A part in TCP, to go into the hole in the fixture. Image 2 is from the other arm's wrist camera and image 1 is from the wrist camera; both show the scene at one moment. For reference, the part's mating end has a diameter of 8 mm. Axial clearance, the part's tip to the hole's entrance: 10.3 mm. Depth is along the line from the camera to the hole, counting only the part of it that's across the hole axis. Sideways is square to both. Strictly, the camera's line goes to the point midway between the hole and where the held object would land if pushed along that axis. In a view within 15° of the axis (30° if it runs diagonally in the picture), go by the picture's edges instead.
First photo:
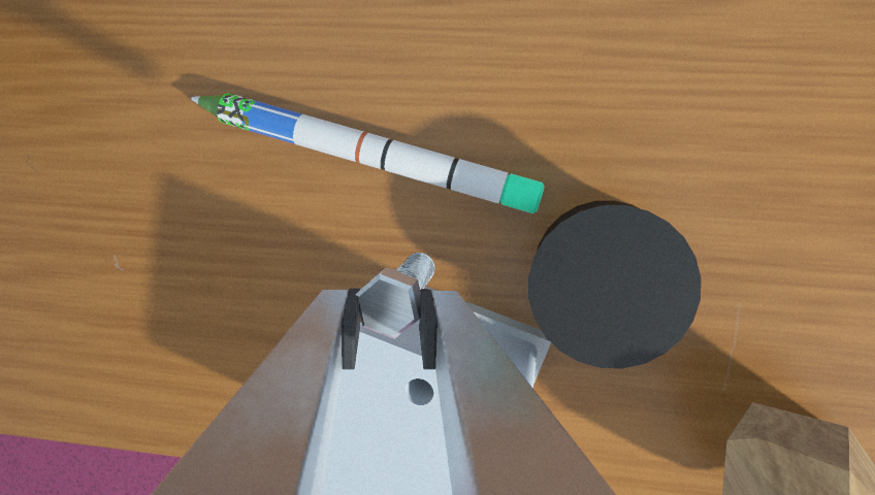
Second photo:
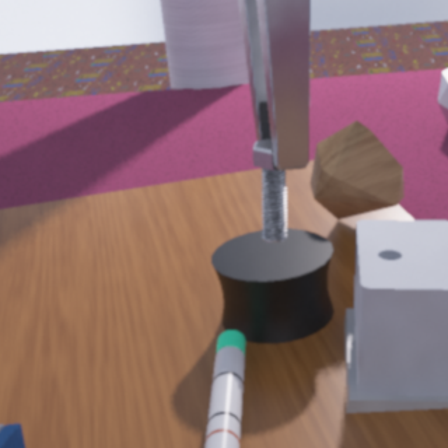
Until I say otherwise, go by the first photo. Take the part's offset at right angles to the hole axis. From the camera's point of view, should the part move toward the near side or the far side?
Toward the far side.
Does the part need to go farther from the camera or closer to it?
Farther from the camera, by 36.3 mm.
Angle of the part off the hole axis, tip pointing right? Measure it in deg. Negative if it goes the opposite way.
0
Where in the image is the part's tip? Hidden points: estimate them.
(420, 267)
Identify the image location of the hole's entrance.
(419, 392)
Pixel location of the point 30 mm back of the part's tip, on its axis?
(389, 304)
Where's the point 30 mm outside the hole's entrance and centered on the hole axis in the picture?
(392, 447)
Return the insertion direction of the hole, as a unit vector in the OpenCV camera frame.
[0.19, -0.23, 0.95]
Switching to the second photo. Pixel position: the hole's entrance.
(390, 255)
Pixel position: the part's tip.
(274, 237)
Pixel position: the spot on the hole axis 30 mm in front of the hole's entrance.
(393, 172)
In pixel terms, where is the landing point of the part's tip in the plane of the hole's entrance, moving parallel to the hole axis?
(274, 266)
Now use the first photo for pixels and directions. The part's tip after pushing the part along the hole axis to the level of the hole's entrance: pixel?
(428, 257)
